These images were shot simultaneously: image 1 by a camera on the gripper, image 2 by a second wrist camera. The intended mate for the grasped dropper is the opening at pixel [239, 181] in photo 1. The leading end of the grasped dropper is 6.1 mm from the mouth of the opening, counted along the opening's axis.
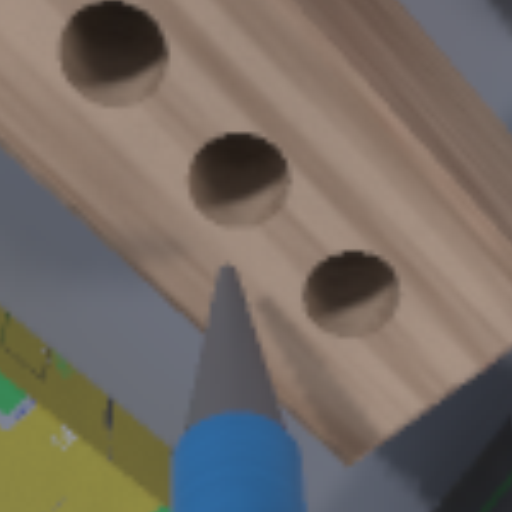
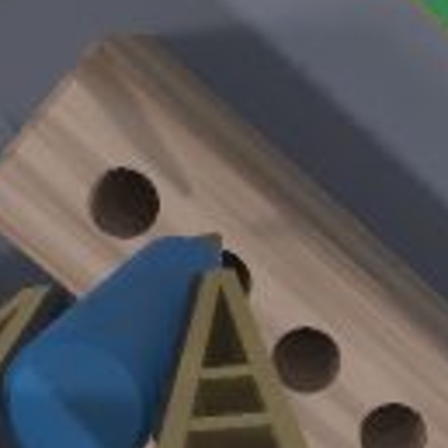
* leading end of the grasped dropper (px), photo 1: (227, 273)
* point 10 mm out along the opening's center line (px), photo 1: (239, 221)
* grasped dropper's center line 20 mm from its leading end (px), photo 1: (231, 367)
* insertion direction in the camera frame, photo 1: [-0.01, -0.66, 0.76]
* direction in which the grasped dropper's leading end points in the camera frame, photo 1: [-0.04, -0.68, 0.73]
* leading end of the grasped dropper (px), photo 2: (214, 239)
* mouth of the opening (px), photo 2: (216, 283)
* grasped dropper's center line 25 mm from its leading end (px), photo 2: (191, 267)
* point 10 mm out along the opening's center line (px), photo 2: (209, 297)
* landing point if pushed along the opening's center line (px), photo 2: (218, 232)
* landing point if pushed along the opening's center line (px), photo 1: (227, 248)

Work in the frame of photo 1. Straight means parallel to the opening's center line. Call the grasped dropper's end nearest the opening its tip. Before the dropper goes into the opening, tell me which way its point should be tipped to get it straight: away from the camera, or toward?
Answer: Away

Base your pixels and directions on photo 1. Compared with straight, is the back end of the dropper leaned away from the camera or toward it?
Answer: Away from the camera

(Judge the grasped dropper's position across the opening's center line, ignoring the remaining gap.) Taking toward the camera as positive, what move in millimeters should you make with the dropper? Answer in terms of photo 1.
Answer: 8.8 mm

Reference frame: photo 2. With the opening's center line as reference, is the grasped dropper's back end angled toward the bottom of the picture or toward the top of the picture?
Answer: up

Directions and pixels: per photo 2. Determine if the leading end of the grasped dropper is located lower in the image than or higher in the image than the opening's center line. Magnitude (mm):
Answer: 8.9 mm higher

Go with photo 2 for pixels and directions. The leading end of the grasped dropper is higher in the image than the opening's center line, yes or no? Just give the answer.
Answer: yes
